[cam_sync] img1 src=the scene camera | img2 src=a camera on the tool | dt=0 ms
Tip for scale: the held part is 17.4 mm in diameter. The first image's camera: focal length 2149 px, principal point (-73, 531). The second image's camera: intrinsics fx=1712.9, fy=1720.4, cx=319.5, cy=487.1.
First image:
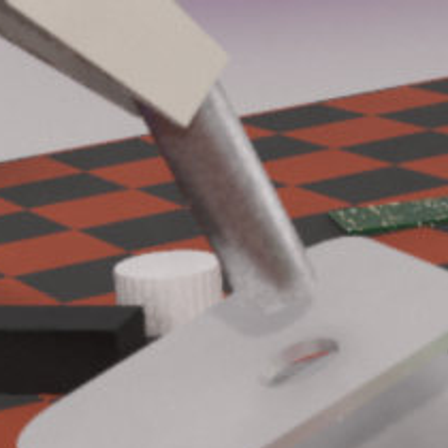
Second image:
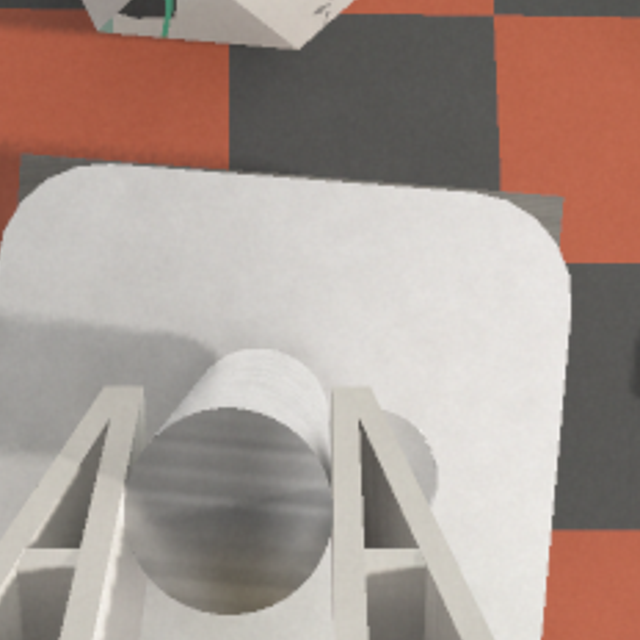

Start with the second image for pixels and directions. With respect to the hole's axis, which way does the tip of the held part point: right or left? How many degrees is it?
right, 1°
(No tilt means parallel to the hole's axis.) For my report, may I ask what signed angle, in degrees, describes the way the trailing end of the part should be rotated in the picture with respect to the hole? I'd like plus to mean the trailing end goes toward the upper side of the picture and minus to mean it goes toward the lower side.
+2°
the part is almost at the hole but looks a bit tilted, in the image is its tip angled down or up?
its tip is angled up.
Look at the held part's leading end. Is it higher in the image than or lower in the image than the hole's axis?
higher
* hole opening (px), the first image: (298, 362)
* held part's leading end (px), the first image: (280, 292)
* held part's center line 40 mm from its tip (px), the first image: (198, 134)
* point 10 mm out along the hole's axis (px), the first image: (279, 322)
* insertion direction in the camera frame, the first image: [0.45, 0.79, 0.41]
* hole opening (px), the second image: (367, 478)
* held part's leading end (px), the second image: (258, 418)
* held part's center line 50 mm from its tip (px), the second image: (240, 476)
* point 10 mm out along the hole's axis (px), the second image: (371, 487)
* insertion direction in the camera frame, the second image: [-0.02, -0.11, 0.99]
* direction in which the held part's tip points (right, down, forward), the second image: [0.00, -0.15, 0.99]
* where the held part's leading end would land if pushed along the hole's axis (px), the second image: (259, 413)
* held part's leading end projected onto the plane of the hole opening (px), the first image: (297, 328)
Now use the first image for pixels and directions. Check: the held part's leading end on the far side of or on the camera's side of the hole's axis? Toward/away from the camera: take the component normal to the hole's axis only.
far side
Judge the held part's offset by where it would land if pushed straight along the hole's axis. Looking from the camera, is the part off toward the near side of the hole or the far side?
Far side
